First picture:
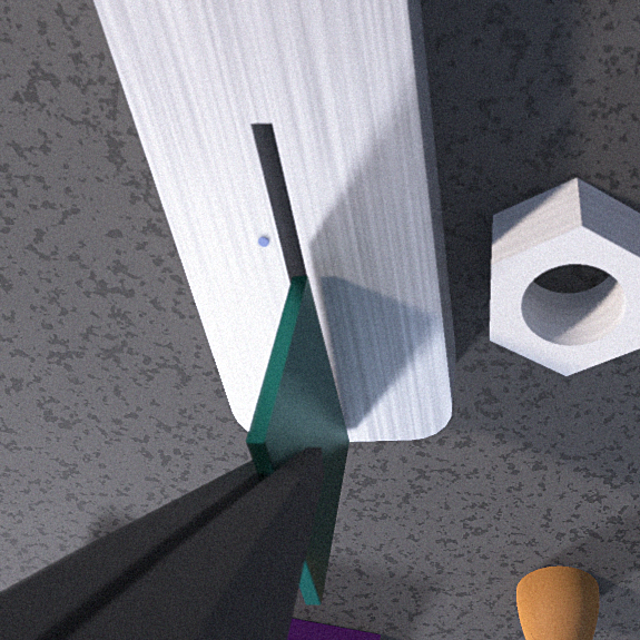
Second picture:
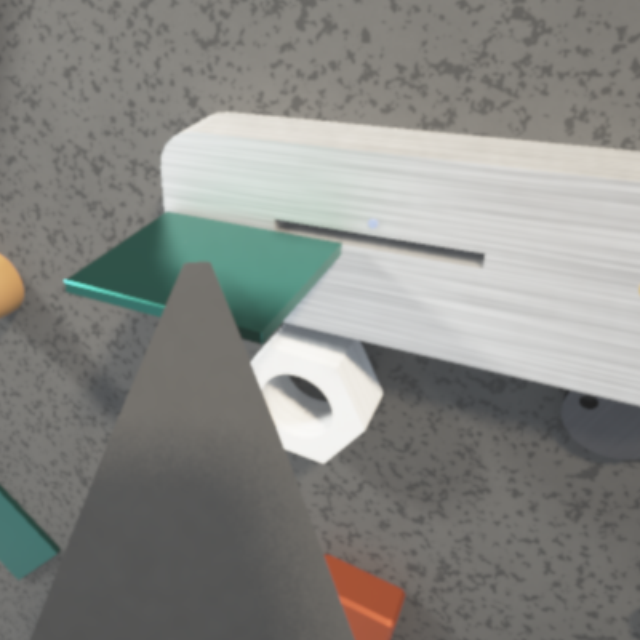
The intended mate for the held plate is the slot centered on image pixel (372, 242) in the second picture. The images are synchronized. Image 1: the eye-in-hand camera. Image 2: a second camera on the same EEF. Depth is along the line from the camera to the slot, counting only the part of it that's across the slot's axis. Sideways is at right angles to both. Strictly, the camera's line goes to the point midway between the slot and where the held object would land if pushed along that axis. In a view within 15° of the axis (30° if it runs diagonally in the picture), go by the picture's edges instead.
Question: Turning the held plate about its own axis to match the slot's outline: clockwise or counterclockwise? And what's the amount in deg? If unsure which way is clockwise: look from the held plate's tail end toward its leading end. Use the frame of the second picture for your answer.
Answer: 0°
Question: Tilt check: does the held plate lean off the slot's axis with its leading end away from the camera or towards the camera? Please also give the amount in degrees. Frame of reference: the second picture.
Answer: 1° towards
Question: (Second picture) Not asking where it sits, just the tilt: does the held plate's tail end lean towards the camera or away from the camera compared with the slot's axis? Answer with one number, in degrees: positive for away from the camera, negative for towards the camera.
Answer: 1
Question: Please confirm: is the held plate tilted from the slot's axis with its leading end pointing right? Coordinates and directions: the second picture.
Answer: yes
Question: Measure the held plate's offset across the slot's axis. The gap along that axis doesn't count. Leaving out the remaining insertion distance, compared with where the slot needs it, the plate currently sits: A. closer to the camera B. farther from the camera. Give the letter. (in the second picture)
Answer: B
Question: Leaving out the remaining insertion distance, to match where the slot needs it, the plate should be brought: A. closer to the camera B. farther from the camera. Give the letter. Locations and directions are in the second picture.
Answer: A
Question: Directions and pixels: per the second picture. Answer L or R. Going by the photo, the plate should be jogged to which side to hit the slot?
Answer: R
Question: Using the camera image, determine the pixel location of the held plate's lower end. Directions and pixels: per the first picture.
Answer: [323, 364]
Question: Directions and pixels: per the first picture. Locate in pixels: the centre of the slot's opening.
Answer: [289, 240]
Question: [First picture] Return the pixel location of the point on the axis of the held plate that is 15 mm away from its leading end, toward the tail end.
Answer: [311, 420]
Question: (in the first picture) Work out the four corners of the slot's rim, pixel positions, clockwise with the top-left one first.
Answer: [250, 123], [272, 122], [321, 338], [303, 338]
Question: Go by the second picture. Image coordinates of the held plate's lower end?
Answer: [249, 231]
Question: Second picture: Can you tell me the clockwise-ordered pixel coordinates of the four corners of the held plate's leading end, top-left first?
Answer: [167, 210], [342, 242], [342, 254], [168, 221]
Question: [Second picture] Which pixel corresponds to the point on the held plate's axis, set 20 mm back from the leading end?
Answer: [207, 266]
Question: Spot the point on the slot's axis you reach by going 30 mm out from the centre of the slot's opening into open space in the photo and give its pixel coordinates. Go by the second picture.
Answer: [324, 307]
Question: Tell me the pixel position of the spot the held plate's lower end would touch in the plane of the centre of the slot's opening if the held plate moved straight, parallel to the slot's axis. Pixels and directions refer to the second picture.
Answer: [252, 228]
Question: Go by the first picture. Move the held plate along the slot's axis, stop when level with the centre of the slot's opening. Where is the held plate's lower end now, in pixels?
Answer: [325, 358]
